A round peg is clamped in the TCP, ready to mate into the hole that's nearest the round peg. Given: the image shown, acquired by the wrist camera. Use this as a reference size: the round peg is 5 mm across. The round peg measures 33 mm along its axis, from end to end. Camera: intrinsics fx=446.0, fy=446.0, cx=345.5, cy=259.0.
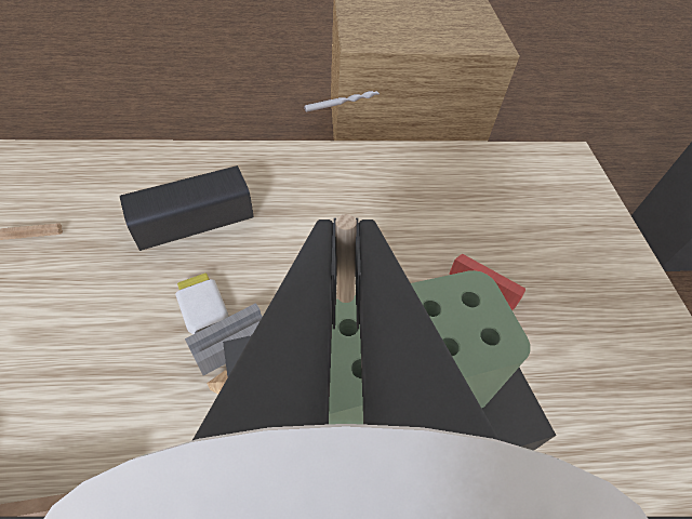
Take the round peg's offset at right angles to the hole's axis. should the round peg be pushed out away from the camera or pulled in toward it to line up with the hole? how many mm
pulled in toward the camera, 2.5 mm
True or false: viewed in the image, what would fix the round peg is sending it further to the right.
True
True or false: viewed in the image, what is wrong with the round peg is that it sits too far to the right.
False
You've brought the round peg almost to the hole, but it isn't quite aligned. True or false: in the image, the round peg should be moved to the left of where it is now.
False
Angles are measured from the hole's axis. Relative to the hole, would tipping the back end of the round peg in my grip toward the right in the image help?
Yes
